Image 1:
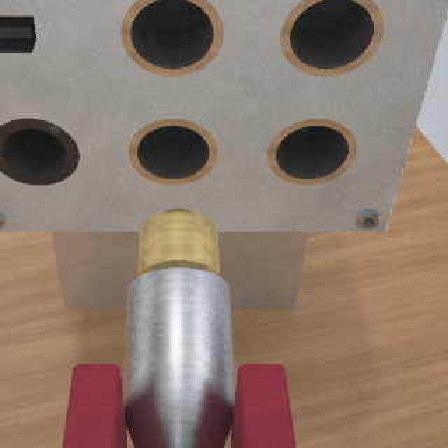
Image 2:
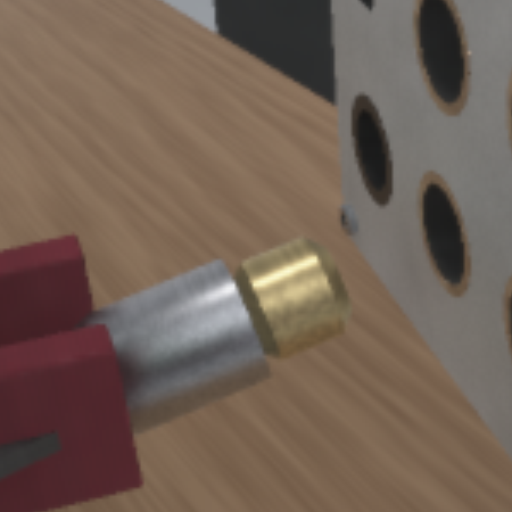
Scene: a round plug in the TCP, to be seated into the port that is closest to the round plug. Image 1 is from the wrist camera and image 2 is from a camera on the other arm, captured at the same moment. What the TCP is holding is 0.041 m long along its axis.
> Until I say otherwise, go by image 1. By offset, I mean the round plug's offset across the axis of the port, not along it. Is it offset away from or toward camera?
Away

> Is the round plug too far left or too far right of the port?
right

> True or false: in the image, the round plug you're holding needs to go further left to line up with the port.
True

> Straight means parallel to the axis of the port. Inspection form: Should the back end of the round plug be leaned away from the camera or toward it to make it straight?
The back end should be leaned 11° toward the camera.

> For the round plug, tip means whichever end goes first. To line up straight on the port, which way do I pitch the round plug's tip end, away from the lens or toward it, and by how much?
Away from the lens, 11°

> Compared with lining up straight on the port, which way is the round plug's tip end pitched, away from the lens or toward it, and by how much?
Toward the lens, 11°
